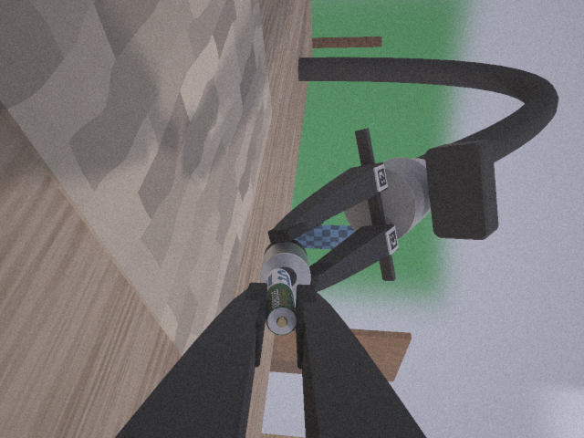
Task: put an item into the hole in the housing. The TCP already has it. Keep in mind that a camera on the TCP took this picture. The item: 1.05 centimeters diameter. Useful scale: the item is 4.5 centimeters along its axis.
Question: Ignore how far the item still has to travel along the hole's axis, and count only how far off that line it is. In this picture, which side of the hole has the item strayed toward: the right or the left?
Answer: It has strayed toward the left.

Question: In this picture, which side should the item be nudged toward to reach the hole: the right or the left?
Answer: It should be nudged toward the right.

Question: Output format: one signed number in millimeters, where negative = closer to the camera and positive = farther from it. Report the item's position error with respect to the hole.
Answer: -3

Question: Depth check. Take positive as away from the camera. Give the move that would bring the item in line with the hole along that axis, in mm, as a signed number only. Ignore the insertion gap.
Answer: +3

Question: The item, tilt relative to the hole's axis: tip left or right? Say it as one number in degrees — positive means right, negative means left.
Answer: -3

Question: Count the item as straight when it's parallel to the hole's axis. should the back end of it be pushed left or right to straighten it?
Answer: left
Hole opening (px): (285, 277)
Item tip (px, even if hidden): (278, 279)
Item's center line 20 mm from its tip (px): (279, 295)
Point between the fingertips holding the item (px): (281, 300)
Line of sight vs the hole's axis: 19°
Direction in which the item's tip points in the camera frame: [-0.06, -0.17, 0.98]
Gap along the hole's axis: 12 mm
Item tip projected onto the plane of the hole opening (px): (278, 271)
